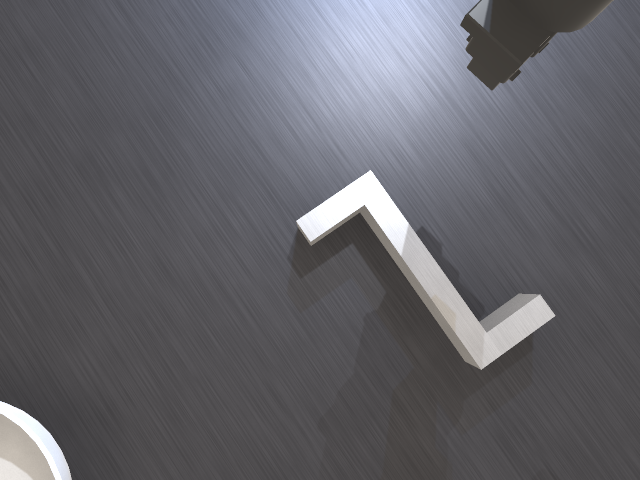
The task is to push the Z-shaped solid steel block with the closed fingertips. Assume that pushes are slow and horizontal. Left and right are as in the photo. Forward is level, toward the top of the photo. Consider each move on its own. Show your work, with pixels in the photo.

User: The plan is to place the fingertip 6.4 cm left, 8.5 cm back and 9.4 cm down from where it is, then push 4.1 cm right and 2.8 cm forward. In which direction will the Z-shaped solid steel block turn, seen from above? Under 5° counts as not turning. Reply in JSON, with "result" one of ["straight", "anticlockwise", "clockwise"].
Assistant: Center of mass: [419, 268]
Path: [341, 263] to [406, 218]
Looking along the push, its line passes 3.0 cm left of the center of mass.
Pushing on the left turns it clockwise.
Answer: {"result": "clockwise"}

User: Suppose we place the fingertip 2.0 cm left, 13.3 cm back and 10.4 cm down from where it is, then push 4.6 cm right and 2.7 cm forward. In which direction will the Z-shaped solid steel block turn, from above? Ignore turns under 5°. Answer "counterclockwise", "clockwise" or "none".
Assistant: Center of mass: [419, 268]
Path: [410, 340] to [481, 297]
Looking along the push, its line passes 3.6 cm right of the center of mass.
Pushing on the right turns it counterclockwise.
Answer: counterclockwise

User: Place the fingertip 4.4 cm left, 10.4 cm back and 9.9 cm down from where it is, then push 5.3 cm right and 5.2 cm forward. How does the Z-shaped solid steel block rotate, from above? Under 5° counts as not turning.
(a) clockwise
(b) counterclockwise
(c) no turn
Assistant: Center of mass: [419, 268]
Path: [373, 293] to [456, 211]
Looking along the push, its line passes 0.9 cm left of the center of mass.
Pushing on the left turns it clockwise.
Answer: a
